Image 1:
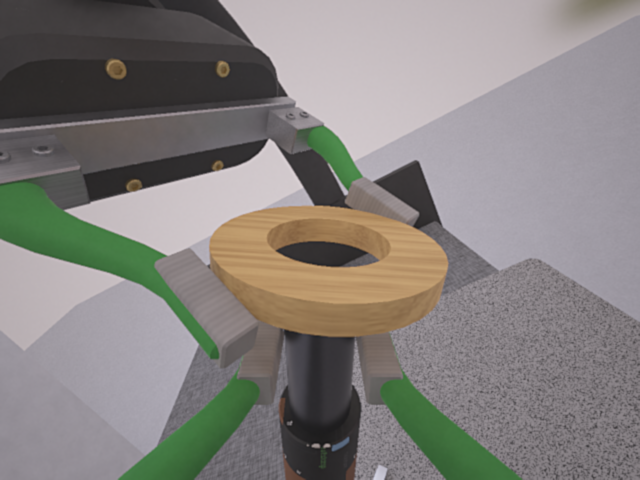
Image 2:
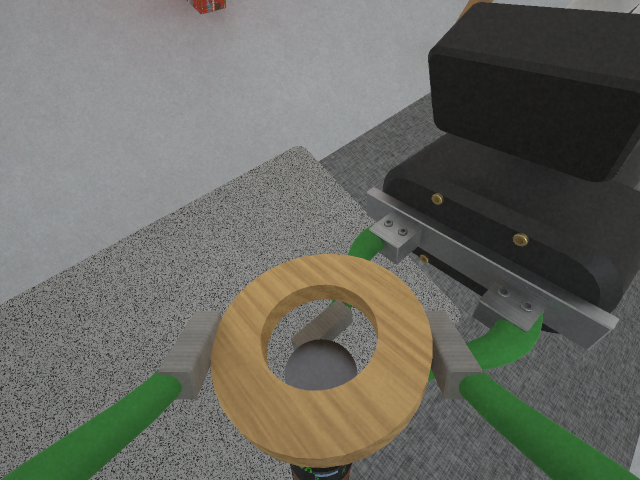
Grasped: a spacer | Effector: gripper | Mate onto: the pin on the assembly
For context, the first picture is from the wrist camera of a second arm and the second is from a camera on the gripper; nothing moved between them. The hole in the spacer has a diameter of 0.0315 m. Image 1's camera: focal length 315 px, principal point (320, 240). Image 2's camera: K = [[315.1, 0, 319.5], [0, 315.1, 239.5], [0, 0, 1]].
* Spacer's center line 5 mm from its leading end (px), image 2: (319, 335)
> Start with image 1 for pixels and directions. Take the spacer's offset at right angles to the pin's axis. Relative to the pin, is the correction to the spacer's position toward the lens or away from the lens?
Away from the lens
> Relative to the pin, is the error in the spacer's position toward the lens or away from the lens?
Toward the lens
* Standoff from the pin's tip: 11.4 mm
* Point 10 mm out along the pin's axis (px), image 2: (321, 355)
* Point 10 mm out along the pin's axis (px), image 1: (319, 265)
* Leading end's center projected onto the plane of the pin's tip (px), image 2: (321, 364)
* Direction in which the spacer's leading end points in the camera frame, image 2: [0.13, 0.74, 0.66]
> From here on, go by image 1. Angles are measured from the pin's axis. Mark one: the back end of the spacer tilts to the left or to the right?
right
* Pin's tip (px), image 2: (321, 371)
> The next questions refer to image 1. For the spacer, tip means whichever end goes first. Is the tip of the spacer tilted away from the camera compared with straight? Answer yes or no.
no
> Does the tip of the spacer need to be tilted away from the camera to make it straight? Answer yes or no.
yes
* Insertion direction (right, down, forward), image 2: [0.00, 0.75, 0.66]
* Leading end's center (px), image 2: (321, 344)
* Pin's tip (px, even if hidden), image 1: (319, 294)
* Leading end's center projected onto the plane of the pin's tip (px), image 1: (326, 298)
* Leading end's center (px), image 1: (326, 264)
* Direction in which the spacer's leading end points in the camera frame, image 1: [-0.08, 0.92, 0.38]
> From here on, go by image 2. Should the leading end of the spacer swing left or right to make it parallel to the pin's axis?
Left
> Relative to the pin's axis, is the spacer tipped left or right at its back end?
Left
